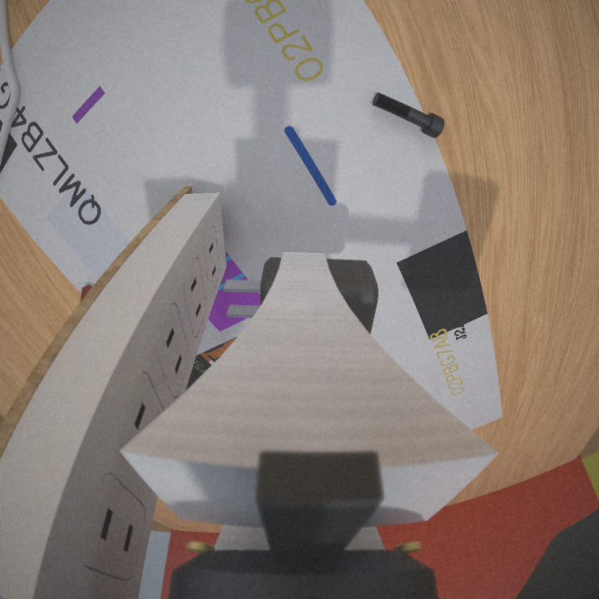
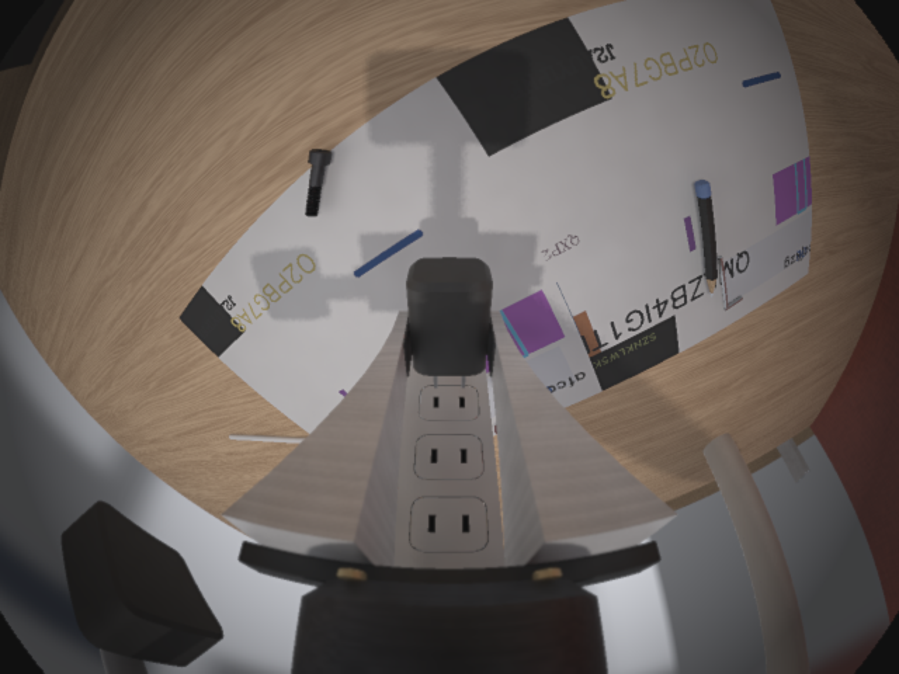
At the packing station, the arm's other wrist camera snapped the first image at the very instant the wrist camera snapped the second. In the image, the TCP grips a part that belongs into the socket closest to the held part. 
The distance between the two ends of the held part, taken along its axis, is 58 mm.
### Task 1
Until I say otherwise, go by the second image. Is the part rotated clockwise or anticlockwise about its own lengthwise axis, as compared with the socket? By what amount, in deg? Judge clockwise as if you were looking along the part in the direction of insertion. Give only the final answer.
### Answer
0 degrees
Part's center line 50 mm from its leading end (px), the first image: (349, 301)
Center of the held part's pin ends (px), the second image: (449, 384)
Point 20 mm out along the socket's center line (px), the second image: (448, 373)
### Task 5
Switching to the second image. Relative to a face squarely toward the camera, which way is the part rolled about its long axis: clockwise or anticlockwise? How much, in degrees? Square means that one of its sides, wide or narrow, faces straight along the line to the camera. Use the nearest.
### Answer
0 degrees
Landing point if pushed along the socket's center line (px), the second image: (449, 402)
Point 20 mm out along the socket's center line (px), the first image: (243, 298)
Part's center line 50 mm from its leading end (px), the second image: (449, 289)
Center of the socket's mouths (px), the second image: (449, 402)
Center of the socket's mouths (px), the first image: (196, 297)
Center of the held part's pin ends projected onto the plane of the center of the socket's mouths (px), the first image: (196, 297)
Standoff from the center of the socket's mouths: 12.7 mm
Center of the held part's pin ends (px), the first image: (226, 298)
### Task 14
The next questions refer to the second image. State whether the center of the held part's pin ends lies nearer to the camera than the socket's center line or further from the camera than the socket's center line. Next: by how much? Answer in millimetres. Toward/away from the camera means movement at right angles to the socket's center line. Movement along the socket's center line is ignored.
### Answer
Further, 0.1 mm
